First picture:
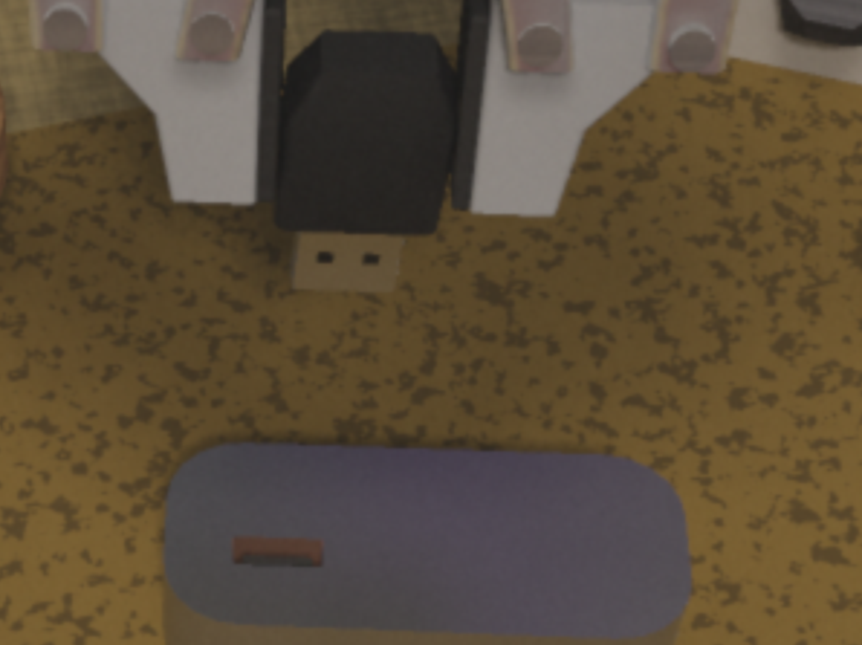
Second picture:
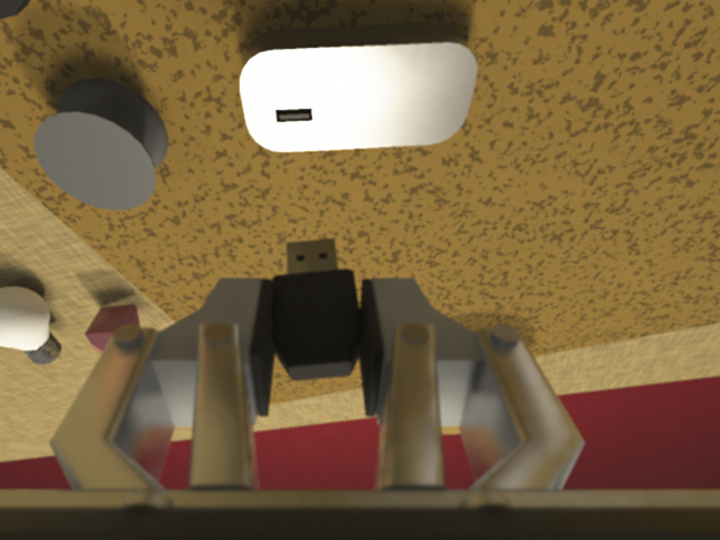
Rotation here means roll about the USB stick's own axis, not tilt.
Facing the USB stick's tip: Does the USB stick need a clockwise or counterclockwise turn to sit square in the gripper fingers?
Counterclockwise
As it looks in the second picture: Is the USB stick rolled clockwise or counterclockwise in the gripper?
Counterclockwise
